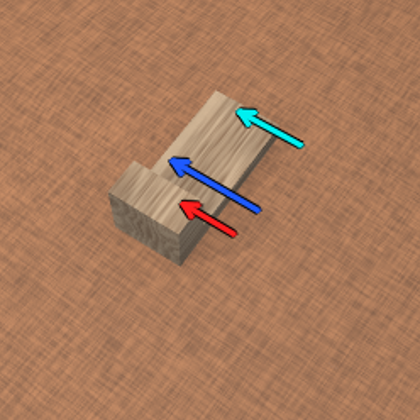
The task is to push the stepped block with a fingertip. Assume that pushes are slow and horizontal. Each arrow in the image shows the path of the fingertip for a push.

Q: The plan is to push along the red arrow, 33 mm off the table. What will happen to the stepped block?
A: It slides, and turns clockwise by about 15° (seen from above).

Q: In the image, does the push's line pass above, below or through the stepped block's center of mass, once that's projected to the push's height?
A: Below it

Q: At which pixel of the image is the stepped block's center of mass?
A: [185, 185]

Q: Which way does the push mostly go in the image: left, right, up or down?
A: left

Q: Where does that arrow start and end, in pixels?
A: From [233, 234] to [183, 204]
